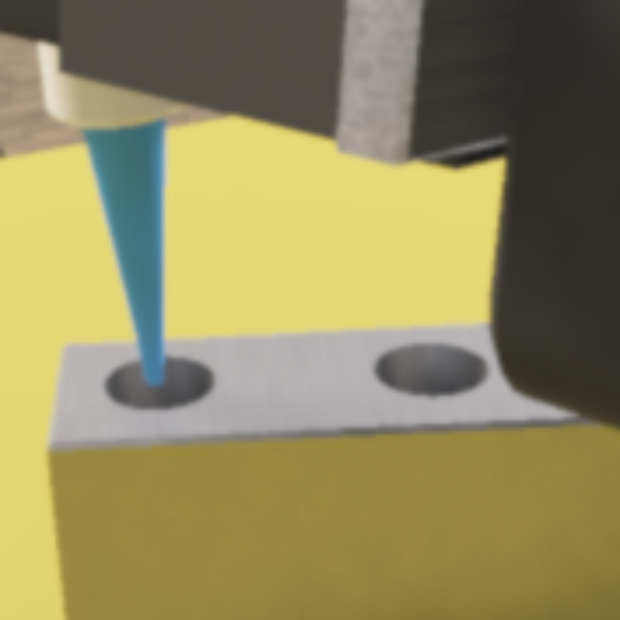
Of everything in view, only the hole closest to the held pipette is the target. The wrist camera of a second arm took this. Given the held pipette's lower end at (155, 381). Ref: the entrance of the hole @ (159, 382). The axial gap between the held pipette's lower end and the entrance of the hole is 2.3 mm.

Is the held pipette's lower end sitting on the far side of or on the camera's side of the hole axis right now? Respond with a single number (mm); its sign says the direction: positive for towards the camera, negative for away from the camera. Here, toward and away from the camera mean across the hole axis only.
4.0

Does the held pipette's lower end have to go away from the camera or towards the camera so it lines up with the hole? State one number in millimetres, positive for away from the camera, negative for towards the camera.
4.0

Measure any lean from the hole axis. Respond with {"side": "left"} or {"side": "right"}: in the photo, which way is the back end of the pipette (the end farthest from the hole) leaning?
{"side": "left"}

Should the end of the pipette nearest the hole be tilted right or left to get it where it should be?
left

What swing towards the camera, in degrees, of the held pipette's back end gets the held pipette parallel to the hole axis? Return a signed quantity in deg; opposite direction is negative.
1

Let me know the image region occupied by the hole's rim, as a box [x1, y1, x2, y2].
[103, 356, 215, 410]

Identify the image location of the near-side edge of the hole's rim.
(161, 410)

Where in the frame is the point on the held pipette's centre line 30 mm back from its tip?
(128, 163)

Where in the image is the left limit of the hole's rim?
(103, 386)

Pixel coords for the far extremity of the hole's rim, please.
(157, 356)

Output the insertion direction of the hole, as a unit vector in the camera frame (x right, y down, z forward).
[0.08, 0.91, 0.40]

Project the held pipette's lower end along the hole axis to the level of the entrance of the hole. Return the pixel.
(156, 397)
